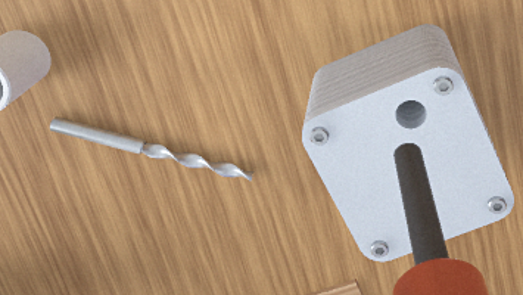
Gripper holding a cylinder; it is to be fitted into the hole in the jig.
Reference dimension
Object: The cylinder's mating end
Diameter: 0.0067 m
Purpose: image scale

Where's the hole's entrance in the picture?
(411, 114)
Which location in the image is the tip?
(407, 153)
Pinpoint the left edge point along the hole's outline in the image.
(395, 116)
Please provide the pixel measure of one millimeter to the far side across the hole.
3.3
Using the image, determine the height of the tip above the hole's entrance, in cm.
2.16 cm
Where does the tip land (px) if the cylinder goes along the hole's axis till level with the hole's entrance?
(402, 111)
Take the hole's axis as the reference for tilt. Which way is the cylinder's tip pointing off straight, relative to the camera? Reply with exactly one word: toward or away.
toward
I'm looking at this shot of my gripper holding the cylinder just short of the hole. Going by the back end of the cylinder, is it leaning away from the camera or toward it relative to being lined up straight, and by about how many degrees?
Away from the camera, 10°
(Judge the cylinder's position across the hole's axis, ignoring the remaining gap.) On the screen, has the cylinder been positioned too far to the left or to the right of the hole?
It has been positioned too far to the left.
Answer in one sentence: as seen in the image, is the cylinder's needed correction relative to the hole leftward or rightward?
Its needed correction is rightward.
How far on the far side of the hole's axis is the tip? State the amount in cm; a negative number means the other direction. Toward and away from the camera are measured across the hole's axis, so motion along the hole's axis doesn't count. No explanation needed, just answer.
-0.12
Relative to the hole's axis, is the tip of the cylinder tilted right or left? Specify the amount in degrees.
left, 4°
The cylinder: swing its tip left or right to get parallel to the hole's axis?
right
